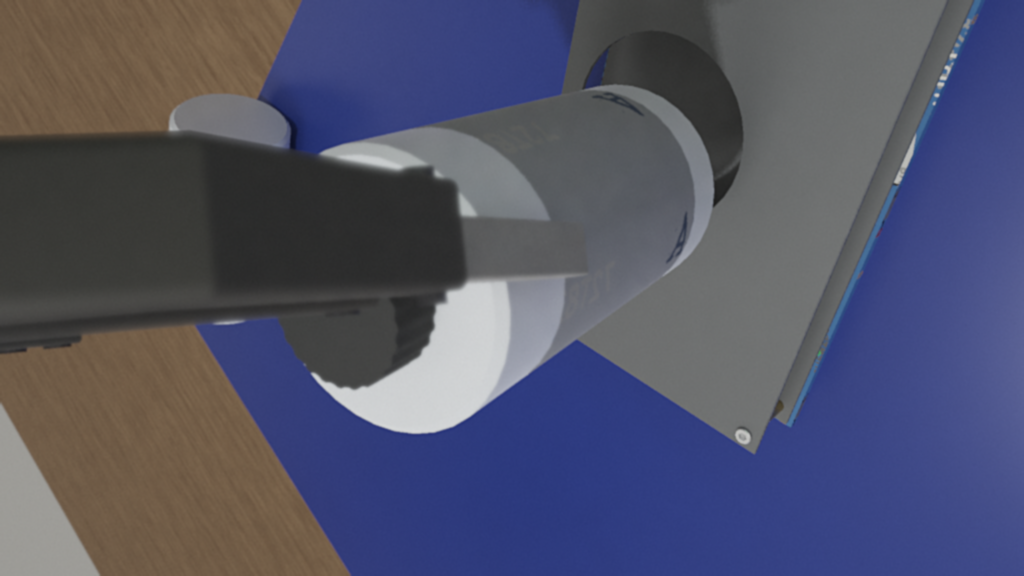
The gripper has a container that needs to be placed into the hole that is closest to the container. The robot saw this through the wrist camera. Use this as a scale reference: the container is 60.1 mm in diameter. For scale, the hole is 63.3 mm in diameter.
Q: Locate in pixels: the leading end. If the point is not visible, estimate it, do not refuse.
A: (620, 184)
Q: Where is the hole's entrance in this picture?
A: (655, 130)
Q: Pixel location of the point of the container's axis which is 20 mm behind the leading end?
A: (591, 197)
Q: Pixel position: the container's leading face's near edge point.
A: (702, 151)
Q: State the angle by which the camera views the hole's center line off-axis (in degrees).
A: 36 deg
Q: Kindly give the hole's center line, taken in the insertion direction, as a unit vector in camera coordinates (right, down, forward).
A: [0.66, -0.33, 0.67]
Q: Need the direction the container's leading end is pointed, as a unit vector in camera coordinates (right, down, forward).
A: [0.51, -0.28, 0.81]
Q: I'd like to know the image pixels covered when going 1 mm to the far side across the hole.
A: 2.6
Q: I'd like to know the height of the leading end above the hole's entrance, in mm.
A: 29 mm
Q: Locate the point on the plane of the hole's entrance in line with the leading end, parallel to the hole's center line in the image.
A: (671, 161)
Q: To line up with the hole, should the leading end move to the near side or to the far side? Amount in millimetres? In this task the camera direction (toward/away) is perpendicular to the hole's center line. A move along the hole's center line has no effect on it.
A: far side, 2 mm
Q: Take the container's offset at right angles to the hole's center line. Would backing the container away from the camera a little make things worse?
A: No
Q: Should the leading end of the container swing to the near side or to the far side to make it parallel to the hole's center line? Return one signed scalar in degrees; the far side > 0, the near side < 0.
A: -12
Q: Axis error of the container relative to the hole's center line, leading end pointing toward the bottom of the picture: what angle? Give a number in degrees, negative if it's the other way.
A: 0
